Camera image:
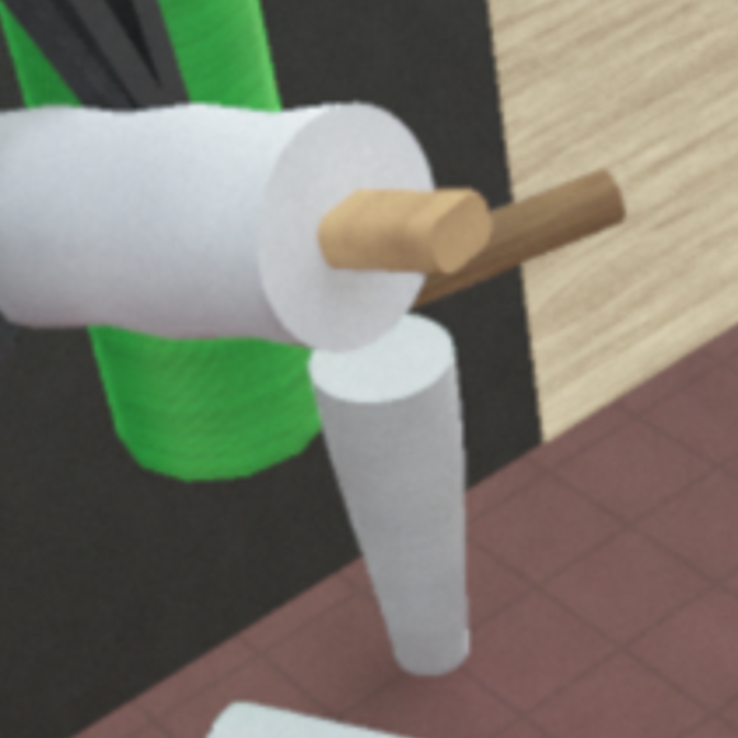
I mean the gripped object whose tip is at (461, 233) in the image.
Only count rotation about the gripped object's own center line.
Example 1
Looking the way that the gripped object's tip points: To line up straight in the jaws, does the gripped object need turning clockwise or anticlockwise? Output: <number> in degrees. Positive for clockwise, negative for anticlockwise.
17.2
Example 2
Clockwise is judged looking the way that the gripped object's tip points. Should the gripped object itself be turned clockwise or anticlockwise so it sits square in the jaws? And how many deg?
Clockwise, 17.2 deg
